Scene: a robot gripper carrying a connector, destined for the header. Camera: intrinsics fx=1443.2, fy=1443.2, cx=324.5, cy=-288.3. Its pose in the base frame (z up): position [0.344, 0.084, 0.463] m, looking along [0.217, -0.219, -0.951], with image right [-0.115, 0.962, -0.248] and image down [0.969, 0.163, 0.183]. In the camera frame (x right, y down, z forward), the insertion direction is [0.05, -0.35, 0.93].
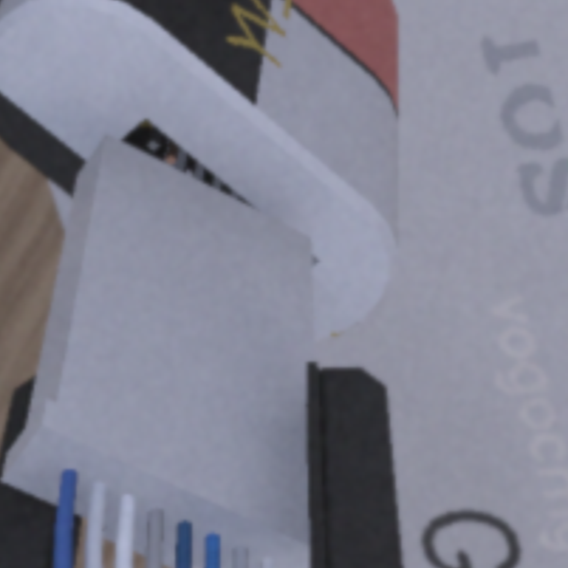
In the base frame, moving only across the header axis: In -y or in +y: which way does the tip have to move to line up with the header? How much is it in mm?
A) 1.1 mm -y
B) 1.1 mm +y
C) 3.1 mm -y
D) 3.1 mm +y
B

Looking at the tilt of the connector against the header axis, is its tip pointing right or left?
Left

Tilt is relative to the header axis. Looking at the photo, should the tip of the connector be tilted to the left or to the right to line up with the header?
To the right.

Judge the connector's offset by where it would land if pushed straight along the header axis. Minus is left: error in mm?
-1.4 mm

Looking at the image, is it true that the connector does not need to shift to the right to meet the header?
No

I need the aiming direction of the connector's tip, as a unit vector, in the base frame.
[-0.11, -0.29, -0.95]

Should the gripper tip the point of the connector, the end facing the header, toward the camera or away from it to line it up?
Toward the camera

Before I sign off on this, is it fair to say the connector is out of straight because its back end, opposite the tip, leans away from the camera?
No

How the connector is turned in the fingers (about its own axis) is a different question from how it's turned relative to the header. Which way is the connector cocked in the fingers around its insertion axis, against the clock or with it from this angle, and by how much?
With the clock, 32°

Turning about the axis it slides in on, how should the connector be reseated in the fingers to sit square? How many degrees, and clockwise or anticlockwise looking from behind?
32 degrees anticlockwise

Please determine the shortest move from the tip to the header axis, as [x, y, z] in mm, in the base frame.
[2.8, 1.1, -0.7]

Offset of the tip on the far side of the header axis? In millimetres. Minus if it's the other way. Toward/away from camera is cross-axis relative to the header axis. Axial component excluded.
-2.7

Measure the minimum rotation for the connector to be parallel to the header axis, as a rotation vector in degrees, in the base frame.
[4, 2, -1]

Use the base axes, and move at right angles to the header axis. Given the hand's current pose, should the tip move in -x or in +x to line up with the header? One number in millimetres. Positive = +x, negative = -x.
2.8

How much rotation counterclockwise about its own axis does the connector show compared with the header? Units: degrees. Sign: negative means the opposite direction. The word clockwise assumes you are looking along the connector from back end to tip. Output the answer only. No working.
12

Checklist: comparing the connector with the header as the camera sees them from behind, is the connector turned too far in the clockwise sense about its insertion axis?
No

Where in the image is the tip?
x=196, y=203

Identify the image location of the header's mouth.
x=212, y=208

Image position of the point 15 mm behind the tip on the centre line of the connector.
x=184, y=343

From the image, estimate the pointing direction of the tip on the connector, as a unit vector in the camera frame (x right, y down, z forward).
[-0.03, -0.33, 0.94]

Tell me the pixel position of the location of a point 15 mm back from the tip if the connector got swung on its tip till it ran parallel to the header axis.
x=168, y=347

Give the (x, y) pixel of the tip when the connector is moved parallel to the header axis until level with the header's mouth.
x=200, y=179

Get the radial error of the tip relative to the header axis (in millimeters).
3.1
